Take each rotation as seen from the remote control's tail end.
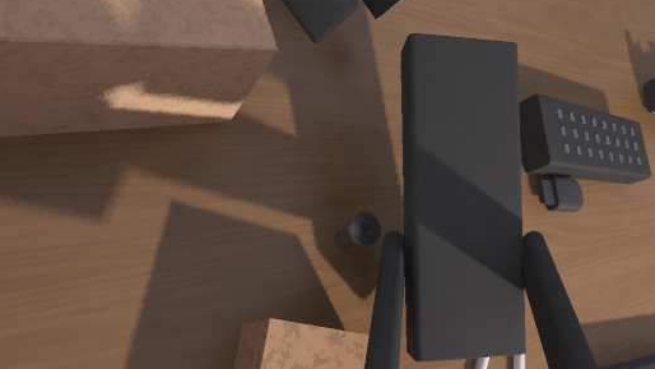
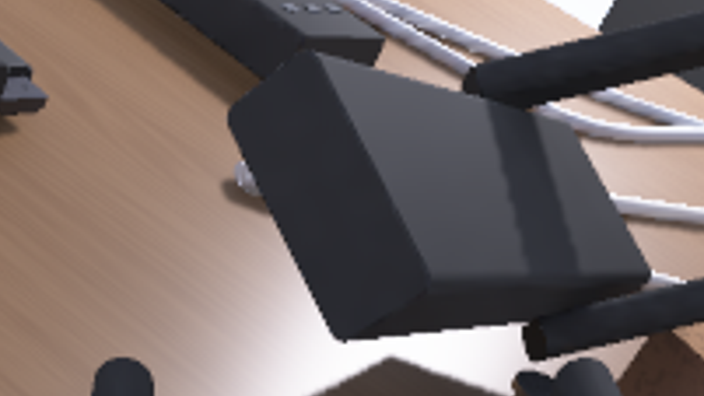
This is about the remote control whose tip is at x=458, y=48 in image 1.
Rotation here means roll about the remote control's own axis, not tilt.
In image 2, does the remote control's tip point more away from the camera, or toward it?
Toward

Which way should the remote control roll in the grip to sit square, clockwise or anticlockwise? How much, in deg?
Anticlockwise, 13°
